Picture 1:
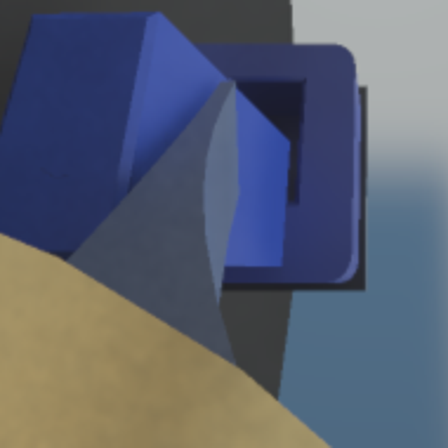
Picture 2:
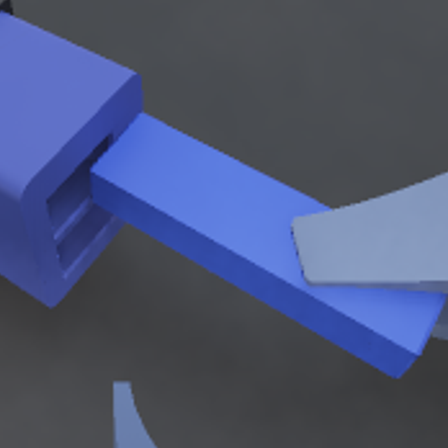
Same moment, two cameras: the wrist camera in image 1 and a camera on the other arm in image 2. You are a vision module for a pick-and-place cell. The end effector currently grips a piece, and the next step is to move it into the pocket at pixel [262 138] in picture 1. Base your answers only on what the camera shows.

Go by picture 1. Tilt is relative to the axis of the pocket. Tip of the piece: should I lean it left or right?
Left.

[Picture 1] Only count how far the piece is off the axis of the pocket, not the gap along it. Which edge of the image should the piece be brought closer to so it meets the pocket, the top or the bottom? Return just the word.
top

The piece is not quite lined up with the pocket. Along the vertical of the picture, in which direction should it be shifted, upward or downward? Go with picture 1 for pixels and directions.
Upward
